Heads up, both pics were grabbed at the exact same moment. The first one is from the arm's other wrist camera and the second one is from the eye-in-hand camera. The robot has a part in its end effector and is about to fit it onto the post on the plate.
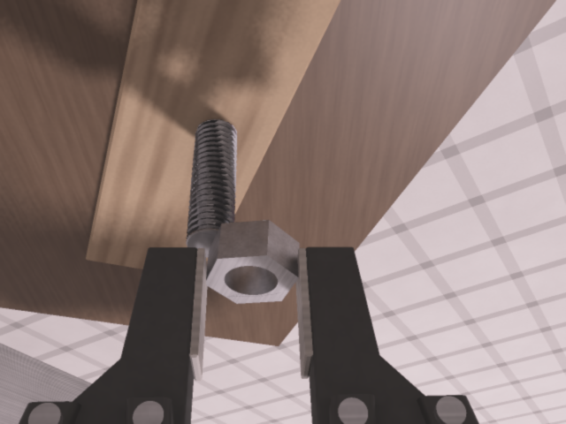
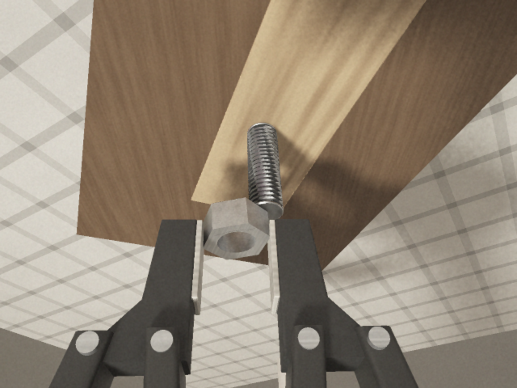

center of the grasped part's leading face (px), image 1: (253, 245)
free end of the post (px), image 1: (210, 244)
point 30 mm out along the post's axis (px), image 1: (201, 388)
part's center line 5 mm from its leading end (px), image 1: (252, 265)
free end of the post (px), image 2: (266, 212)
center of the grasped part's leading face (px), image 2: (234, 216)
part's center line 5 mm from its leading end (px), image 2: (235, 231)
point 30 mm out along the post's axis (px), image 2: (272, 316)
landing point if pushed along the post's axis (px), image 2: (234, 214)
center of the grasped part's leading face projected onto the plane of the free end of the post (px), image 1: (253, 242)
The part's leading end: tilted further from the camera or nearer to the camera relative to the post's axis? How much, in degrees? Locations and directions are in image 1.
0.0°
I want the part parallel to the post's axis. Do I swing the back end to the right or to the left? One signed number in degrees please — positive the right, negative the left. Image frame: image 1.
3.5
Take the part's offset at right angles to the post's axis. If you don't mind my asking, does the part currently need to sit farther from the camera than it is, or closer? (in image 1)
farther
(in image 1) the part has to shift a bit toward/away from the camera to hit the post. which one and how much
away, 1 mm
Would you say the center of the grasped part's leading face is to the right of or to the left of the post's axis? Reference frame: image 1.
right
